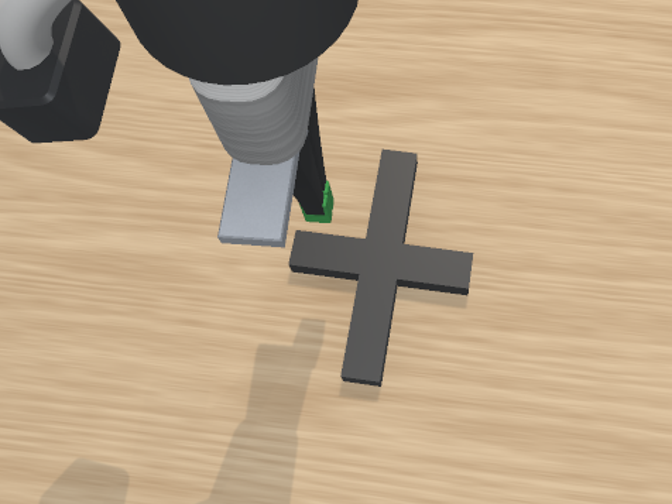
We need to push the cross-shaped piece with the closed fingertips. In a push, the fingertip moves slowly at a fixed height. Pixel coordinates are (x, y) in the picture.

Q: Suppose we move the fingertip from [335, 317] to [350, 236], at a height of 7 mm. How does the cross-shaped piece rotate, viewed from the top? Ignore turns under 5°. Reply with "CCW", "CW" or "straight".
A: CW
